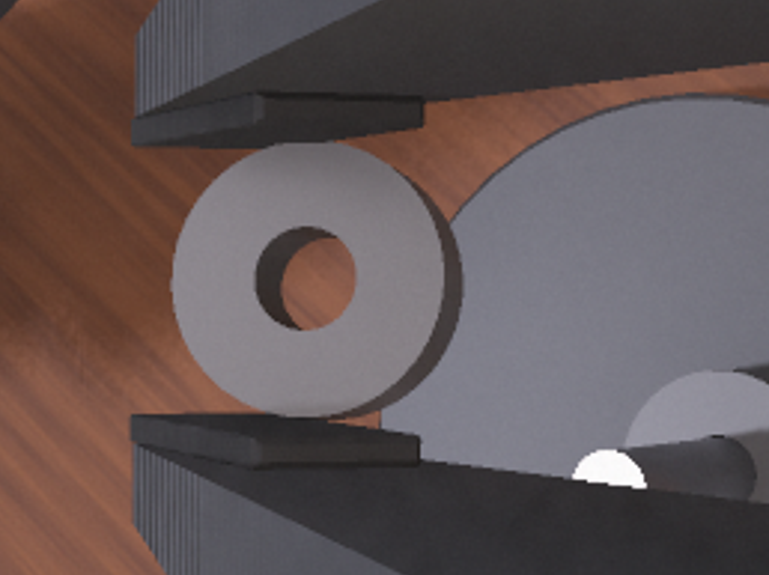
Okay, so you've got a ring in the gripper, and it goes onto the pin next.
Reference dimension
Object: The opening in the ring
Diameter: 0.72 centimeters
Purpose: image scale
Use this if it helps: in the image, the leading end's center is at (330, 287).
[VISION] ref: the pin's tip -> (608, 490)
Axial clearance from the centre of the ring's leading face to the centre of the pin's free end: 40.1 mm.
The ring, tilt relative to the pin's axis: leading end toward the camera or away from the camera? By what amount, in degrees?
19° away
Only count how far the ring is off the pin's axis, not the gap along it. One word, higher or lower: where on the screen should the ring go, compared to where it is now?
lower
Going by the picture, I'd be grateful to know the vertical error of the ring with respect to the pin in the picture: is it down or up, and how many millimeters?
Up, 17.2 mm
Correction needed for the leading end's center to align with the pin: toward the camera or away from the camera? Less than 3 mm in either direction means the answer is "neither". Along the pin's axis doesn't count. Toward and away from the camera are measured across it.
neither
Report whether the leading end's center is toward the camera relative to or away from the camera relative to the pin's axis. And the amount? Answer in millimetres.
0.5 mm away
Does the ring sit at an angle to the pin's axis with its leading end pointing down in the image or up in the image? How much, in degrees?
3° down
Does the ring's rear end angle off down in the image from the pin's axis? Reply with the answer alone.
No
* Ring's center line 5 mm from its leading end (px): (313, 281)
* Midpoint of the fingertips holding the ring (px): (202, 281)
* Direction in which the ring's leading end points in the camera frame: [0.36, 0.05, 0.93]
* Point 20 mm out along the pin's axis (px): (493, 507)
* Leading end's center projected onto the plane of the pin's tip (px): (585, 287)
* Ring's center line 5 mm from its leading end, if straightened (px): (291, 287)
